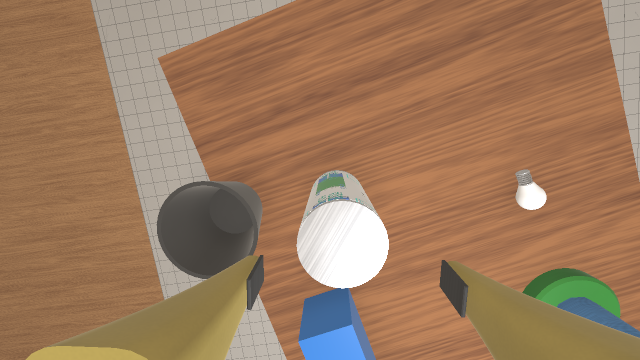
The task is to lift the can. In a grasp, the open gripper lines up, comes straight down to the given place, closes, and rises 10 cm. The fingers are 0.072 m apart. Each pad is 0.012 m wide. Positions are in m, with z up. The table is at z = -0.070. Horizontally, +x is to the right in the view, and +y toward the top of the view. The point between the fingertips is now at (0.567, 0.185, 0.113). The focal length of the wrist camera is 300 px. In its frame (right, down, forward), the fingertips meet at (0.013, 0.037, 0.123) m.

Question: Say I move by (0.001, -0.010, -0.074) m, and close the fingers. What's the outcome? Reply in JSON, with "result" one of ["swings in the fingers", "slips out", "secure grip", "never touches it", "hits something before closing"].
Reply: {"result": "secure grip"}
